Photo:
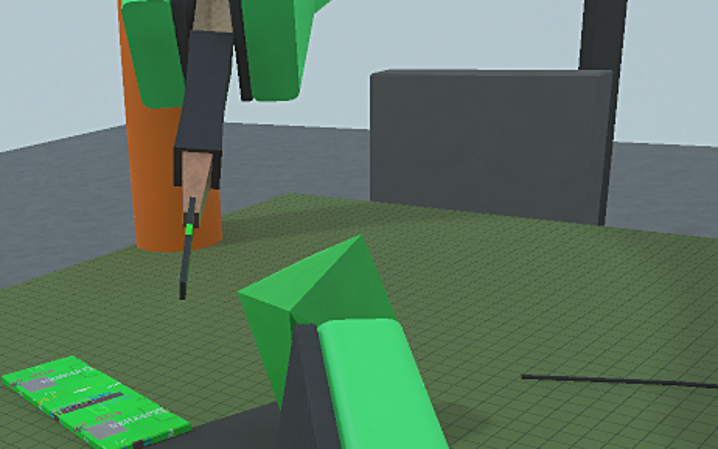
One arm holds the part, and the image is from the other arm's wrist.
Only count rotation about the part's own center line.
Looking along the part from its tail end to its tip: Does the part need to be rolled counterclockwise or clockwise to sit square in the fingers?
clockwise
